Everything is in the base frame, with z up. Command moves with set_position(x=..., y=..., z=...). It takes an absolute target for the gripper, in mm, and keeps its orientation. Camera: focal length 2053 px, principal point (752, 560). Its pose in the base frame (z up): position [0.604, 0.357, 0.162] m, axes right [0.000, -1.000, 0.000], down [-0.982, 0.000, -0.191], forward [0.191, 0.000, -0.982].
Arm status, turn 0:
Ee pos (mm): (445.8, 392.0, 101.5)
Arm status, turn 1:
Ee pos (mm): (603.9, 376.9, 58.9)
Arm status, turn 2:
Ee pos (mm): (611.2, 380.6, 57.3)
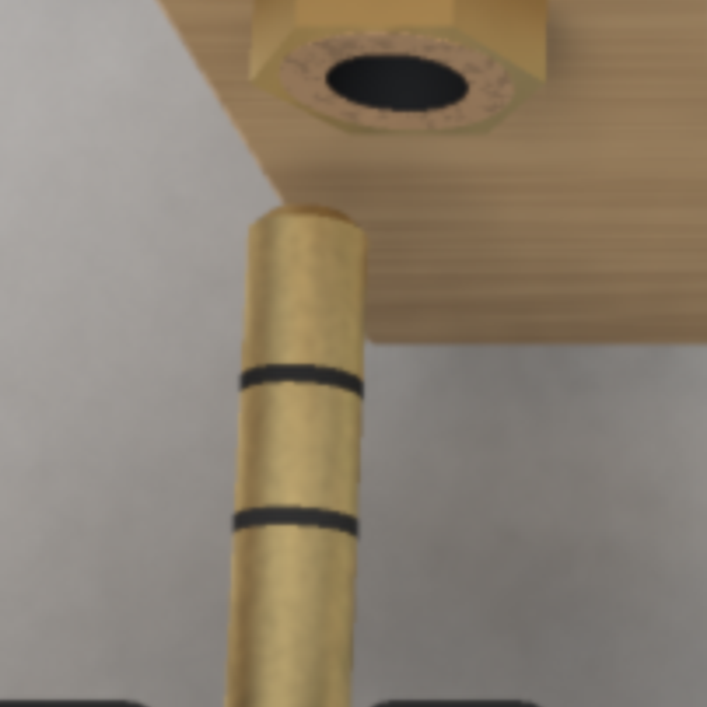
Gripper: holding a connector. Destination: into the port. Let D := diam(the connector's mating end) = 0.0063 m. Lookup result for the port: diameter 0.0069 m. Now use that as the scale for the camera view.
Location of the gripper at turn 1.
(603.9, 376.9, 58.9)
